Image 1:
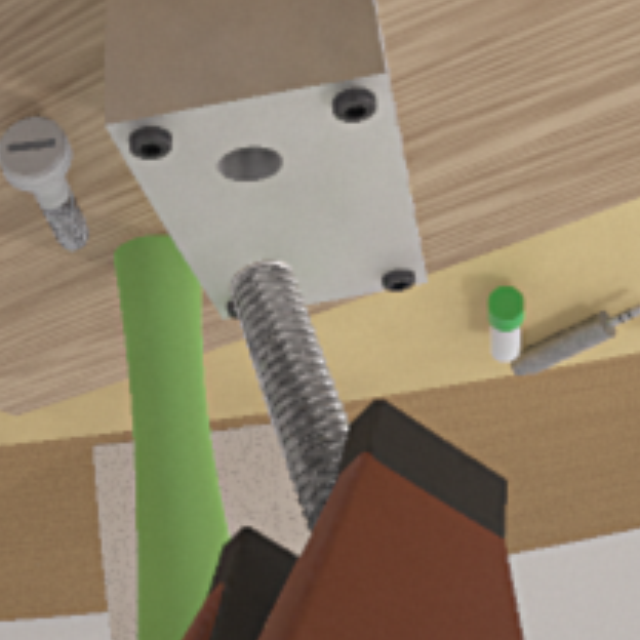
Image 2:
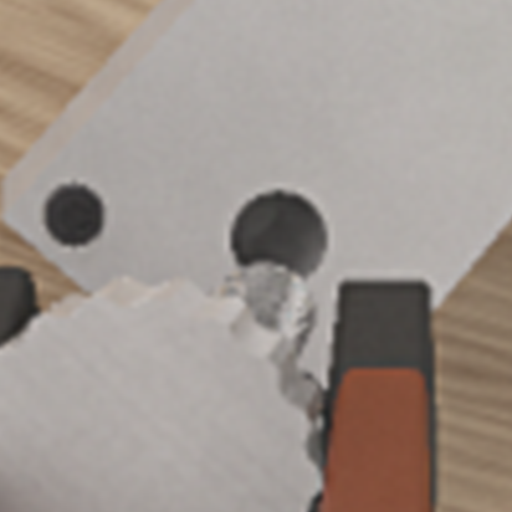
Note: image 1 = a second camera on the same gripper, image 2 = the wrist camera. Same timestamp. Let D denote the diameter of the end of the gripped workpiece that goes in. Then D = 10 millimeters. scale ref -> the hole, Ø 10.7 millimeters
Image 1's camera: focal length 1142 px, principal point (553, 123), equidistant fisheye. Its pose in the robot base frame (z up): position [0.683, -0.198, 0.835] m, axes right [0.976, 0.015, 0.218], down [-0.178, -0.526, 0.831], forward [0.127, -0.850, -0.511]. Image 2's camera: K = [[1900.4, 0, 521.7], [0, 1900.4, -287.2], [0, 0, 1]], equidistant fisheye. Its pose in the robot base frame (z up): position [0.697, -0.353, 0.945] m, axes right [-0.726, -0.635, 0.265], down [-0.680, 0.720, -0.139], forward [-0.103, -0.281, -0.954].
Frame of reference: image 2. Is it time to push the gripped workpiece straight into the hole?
No. Swing the gripped workpiece's tail end 15° to the right, pivoting on its tip. Move the gripped workpiece 5 mm to the right and 4 mm toward the top of the picture. Then guide it straight in.
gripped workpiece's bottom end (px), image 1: (261, 280)
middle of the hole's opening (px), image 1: (250, 164)
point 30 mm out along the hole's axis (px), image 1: (269, 339)
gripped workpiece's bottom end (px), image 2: (265, 311)
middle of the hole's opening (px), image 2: (279, 238)
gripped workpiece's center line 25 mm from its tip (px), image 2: (225, 362)
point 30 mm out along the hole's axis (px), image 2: (324, 280)
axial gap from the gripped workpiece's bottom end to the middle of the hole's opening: 23 mm
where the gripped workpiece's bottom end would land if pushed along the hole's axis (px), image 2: (236, 275)
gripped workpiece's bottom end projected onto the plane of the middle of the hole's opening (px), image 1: (247, 143)
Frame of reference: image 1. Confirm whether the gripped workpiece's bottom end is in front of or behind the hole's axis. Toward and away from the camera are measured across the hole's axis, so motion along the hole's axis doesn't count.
in front
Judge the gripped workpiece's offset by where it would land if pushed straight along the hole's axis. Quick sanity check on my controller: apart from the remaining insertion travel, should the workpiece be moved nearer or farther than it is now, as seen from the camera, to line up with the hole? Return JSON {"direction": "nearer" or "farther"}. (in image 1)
{"direction": "farther"}
